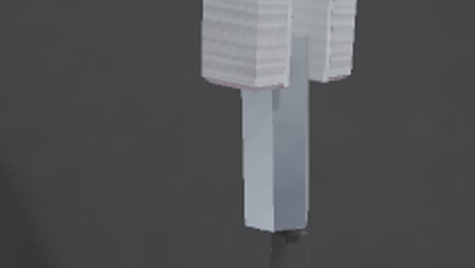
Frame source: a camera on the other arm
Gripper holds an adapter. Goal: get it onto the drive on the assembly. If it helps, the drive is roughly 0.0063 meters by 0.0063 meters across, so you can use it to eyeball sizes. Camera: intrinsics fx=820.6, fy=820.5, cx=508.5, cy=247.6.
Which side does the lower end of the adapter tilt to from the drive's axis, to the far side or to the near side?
Far side
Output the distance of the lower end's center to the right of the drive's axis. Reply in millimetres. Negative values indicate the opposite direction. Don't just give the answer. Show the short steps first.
Lower end at (277, 221), drive at (290, 228)
Gap along the axis ≈ 2.0 mm
Pushed straight on, it lands at (277, 230)
Its miss has a component of 12.9 px left
Scale that way ≈ 4.54 px/mm
Offset = 12.9 / 4.54 = 2.8 mm
Final answer: -2.8
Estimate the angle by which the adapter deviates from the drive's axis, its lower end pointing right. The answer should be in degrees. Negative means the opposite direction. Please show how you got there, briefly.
Lower end at (277, 221)
20 mm back along its center line: (276, 134)
If it were straight, that would be at (279, 133)
The difference has a component of 3.0 px left
At about 4.73 px/mm, that's 3.0 / 4.73 = 0.6 mm
Its rear end leans asin(0.6 / 20) = 2° that way, so its lower end points right
Final answer: +2
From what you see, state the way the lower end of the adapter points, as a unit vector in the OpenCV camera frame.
[-0.08, 0.94, 0.33]
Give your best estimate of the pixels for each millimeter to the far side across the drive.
0.8
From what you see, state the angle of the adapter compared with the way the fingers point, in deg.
3°
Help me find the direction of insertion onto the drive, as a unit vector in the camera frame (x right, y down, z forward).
[-0.08, 0.98, 0.20]
